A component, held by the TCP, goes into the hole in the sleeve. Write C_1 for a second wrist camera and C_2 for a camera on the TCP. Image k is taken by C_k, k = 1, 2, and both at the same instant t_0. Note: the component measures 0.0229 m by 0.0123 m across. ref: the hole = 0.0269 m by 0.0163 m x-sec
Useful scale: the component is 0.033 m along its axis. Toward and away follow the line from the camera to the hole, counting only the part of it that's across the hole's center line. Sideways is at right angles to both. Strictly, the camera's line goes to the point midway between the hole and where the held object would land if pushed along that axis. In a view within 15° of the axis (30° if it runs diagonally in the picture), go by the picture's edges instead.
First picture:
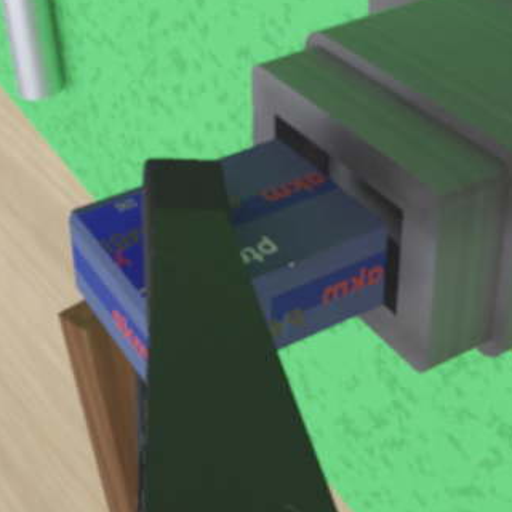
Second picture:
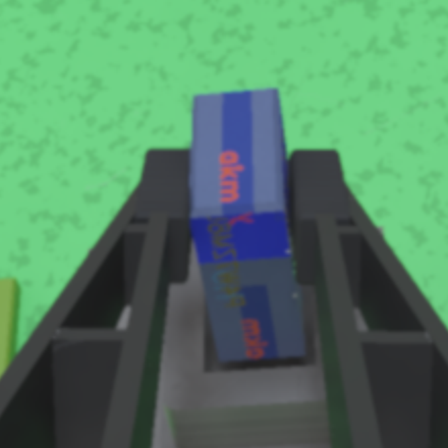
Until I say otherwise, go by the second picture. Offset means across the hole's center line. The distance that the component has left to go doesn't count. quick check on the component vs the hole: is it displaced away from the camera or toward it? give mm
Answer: toward the camera, 1.8 mm

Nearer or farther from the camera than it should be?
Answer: nearer

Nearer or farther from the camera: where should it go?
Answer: farther
